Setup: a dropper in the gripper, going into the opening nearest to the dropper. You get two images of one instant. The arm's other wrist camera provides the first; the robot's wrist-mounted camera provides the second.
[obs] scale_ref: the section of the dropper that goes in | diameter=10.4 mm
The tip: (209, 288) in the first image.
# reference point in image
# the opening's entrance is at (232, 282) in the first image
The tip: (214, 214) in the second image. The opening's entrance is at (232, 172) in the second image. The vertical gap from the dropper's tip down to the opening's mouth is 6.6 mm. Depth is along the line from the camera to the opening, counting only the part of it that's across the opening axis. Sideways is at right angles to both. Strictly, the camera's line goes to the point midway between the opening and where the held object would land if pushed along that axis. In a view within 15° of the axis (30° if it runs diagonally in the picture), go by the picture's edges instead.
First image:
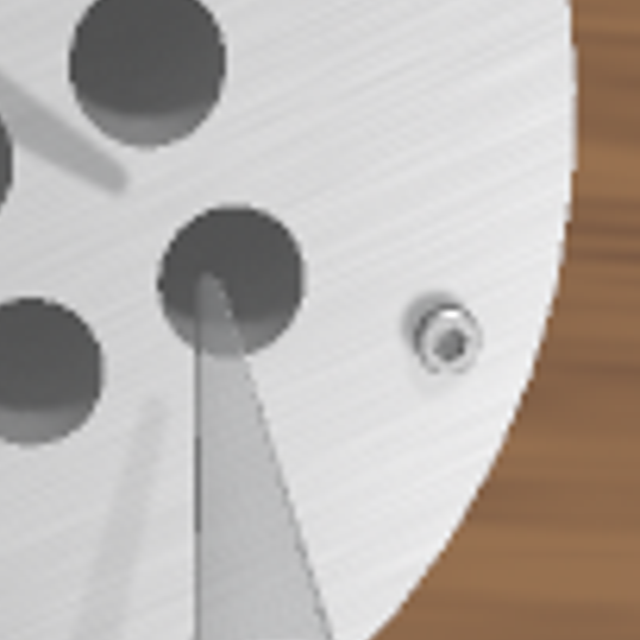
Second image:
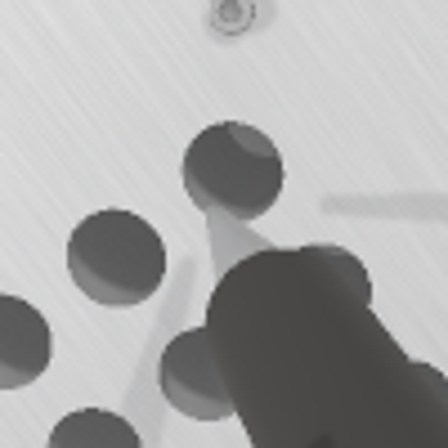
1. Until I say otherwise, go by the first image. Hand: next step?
Swing the dropper's rear end 9 degrees right and 10 degrees toward the camera, pivoting on its tip. Move the dropper 1.7 mm right and 3.2 mm away from the camera. Then guide it straight in.
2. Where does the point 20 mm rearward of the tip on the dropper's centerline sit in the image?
(235, 464)
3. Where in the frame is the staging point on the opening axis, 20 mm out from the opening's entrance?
(281, 392)
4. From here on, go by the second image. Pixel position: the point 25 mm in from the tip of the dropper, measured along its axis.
(247, 267)
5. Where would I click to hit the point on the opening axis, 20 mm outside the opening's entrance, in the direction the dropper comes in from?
(212, 207)
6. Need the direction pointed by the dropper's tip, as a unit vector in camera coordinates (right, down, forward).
[-0.24, -0.36, 0.90]
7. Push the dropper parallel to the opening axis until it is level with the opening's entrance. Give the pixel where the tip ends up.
(221, 202)
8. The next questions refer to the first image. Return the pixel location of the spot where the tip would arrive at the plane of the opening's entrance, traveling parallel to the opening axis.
(194, 254)
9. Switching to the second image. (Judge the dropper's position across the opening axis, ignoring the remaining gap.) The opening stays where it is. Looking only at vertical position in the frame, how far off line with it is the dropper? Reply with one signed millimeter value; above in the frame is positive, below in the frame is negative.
-3.3 mm
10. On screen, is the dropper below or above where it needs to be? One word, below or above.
below
